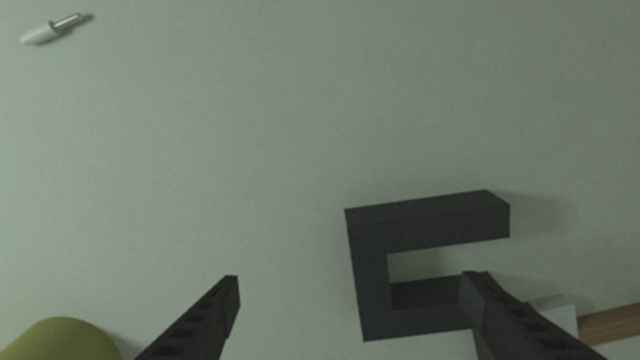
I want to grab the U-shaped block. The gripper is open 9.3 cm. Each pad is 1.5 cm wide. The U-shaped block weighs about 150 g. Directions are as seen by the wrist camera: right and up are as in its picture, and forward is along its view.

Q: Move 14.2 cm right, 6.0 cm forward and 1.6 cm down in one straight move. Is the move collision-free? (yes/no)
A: yes
